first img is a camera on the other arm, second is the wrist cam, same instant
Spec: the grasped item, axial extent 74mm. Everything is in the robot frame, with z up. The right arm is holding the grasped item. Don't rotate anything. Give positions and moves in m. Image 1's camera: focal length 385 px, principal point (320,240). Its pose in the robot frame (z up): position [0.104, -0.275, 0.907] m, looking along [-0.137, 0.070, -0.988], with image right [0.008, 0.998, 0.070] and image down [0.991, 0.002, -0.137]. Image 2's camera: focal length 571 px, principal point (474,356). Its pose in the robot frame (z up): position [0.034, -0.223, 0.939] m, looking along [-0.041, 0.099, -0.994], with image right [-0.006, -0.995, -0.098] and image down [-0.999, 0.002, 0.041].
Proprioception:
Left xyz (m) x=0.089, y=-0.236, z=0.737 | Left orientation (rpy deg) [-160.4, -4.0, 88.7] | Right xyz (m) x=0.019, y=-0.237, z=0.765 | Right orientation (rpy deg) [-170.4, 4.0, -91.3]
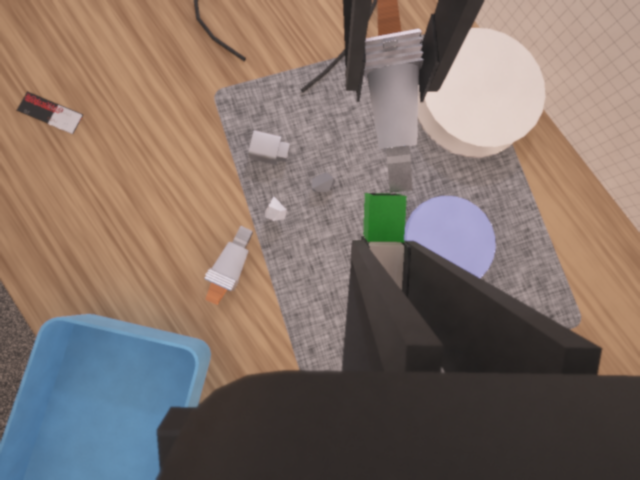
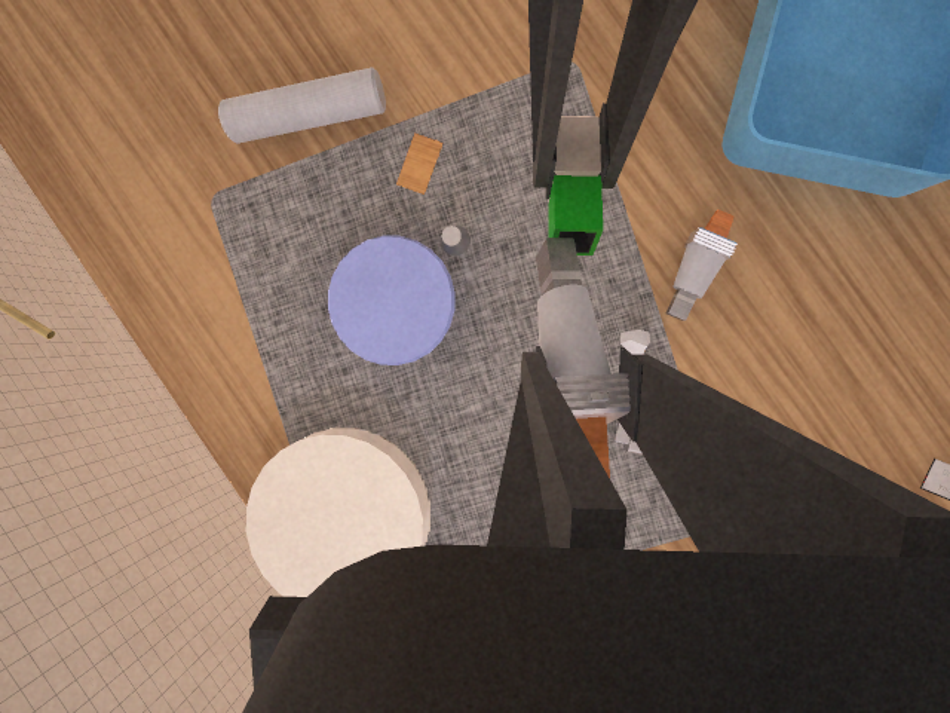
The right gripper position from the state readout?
x=0.019, y=-0.237, z=0.765
